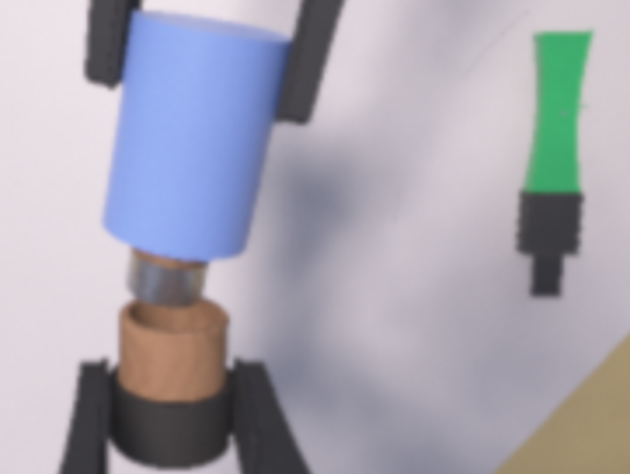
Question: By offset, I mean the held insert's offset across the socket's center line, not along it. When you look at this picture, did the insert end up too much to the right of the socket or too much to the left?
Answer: left

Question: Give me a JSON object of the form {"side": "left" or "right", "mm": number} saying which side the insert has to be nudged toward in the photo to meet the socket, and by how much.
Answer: {"side": "right", "mm": 2}

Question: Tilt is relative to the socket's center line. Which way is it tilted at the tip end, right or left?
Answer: left
